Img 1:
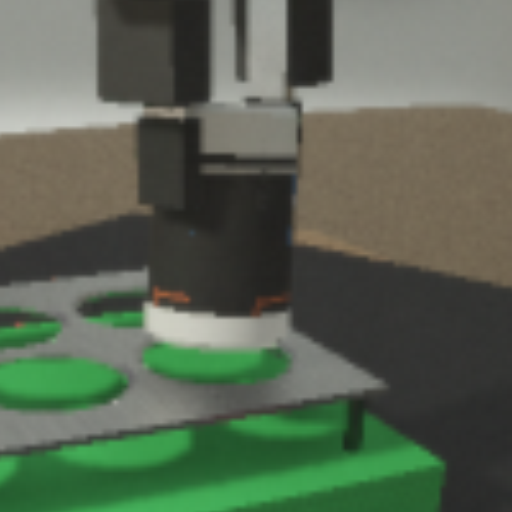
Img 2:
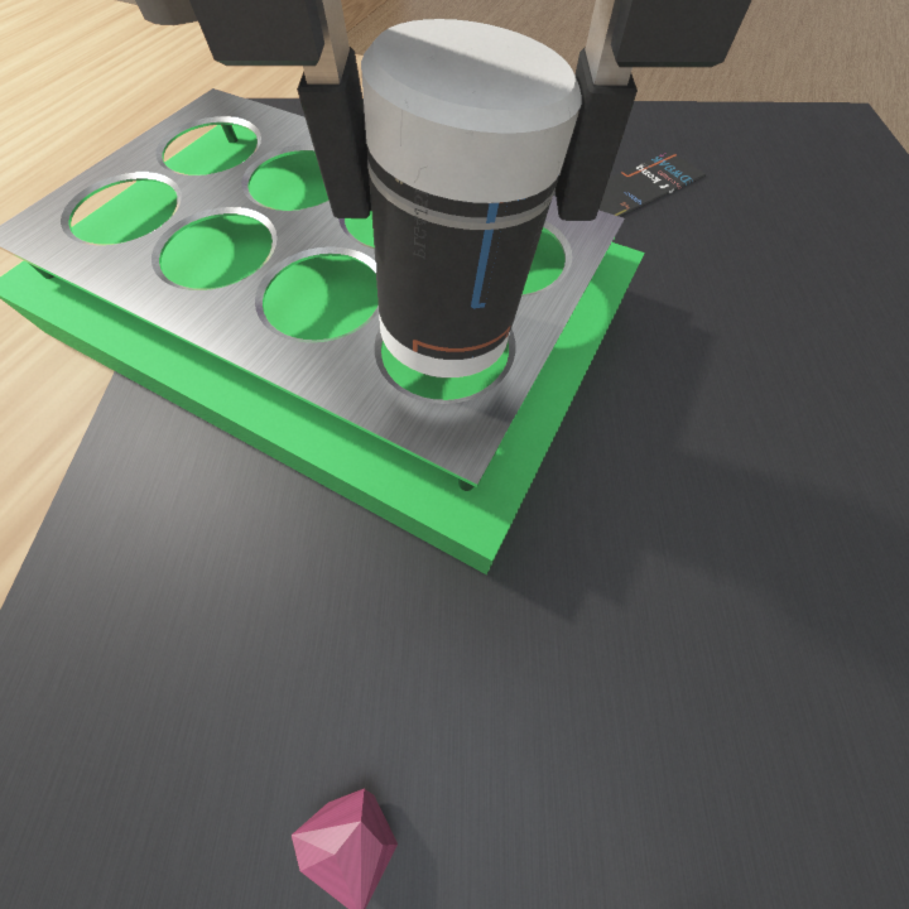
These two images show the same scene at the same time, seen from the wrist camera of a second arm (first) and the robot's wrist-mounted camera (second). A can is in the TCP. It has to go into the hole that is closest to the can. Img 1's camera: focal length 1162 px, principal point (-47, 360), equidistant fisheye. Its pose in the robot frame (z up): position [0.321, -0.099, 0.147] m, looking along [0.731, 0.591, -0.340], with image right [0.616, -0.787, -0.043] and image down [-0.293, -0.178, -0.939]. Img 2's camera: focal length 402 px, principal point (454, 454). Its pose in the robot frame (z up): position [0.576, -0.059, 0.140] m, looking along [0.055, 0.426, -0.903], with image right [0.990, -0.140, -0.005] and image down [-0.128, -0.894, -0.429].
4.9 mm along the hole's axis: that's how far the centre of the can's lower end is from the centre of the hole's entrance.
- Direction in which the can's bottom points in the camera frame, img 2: [-0.11, 0.47, 0.88]
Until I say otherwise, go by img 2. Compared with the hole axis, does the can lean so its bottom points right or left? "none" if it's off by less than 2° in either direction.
Left
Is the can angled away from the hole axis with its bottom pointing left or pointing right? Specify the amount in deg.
7° left
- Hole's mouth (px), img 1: (216, 355)
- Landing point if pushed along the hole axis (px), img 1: (215, 354)
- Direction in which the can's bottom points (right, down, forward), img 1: [-0.01, 0.97, 0.23]
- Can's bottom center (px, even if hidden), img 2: (444, 332)
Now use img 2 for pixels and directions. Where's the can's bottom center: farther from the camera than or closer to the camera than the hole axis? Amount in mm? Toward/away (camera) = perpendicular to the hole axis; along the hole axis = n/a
0.2 mm farther
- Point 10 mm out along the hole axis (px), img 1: (217, 318)
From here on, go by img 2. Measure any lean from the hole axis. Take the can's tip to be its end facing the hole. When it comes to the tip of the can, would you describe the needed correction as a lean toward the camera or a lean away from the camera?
Away
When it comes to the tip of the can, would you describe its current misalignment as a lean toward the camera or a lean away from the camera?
Toward
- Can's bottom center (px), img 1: (216, 337)
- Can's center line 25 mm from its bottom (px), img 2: (453, 256)
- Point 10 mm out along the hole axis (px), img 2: (444, 320)
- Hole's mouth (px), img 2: (445, 343)
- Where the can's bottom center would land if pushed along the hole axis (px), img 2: (444, 343)
